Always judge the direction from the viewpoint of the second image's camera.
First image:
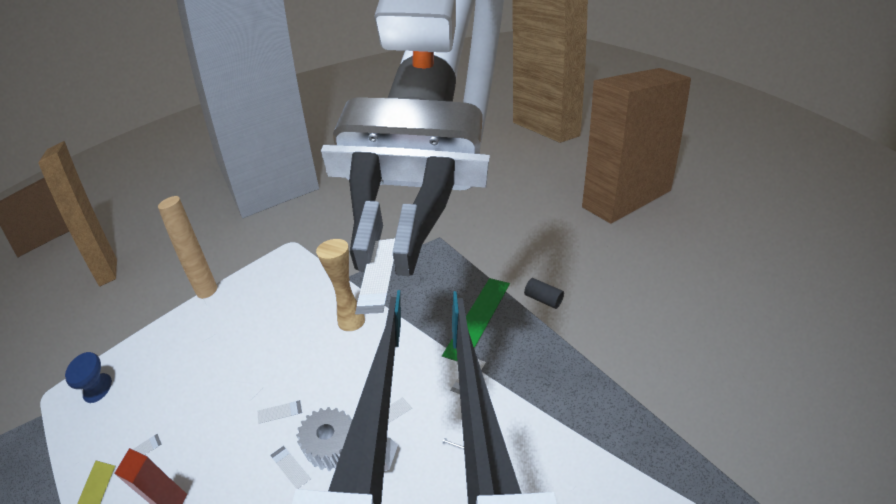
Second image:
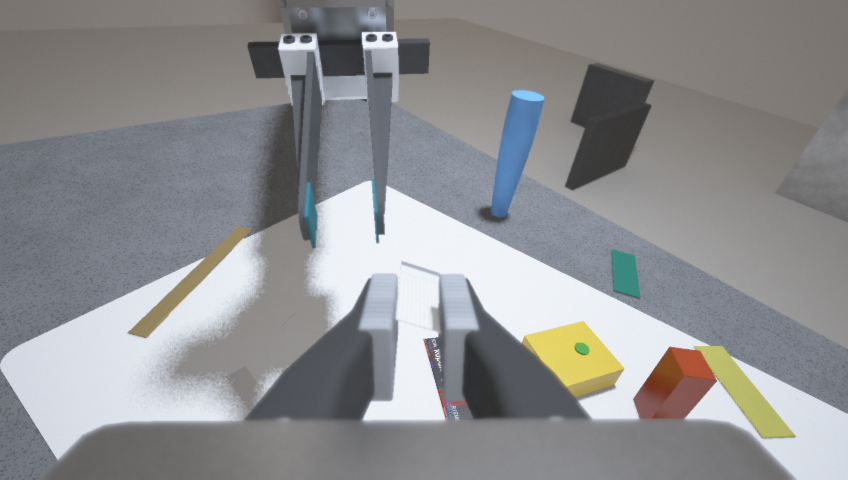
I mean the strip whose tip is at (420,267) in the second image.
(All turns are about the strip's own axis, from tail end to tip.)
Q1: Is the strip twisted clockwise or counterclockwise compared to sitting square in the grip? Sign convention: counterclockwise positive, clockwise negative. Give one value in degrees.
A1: -19
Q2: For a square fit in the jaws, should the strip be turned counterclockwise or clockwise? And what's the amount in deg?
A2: 19° counterclockwise
